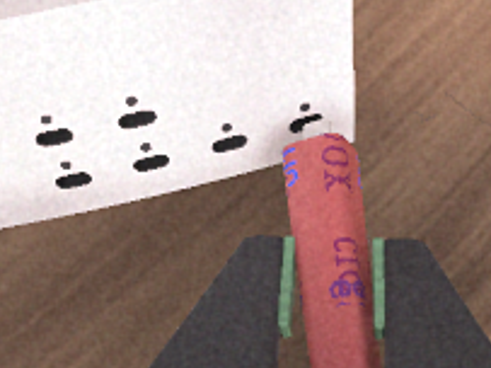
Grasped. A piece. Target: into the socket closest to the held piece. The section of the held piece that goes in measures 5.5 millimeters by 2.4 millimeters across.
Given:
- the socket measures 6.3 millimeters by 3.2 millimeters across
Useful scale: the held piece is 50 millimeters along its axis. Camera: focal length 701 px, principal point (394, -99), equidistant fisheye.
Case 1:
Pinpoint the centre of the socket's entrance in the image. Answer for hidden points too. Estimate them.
(306, 123)
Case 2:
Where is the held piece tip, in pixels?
(317, 124)
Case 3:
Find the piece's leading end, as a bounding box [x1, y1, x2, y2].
[303, 118, 331, 130]
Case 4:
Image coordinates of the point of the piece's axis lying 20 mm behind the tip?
(327, 221)
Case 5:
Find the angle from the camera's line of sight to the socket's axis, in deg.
50
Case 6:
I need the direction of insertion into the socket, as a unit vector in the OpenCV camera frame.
[-0.41, -0.46, 0.78]
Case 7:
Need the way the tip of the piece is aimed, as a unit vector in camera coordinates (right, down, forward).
[-0.15, -0.60, 0.79]
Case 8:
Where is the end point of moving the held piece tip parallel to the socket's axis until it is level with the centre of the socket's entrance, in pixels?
(312, 113)
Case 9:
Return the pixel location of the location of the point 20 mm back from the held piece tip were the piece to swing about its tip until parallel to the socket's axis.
(359, 207)
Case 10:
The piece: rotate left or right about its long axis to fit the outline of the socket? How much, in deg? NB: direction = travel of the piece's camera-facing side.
Can't tell exactly from this view: probably between 11 degrees right and 41 degrees right. I'd look again from closer, or from another side.
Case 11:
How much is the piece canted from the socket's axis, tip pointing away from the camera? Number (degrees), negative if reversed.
-3
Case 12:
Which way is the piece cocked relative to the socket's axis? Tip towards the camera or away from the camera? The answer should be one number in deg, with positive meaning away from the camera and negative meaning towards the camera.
-3
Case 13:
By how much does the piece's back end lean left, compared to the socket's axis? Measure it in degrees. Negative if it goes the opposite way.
+17
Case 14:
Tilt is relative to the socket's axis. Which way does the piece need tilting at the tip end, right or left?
Left
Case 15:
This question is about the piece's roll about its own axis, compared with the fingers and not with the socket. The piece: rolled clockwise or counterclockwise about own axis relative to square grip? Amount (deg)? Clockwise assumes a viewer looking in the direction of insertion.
Can't tell exactly from this view: somewhere between 17 degrees counterclockwise and 47 degrees counterclockwise. I'd look again from closer, or from another side.
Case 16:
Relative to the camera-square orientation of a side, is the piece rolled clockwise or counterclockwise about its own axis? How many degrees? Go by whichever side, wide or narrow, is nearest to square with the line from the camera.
Hard to tell from this view: somewhere between 11 degrees counterclockwise and 41 degrees counterclockwise. A closer look or another angle would help.
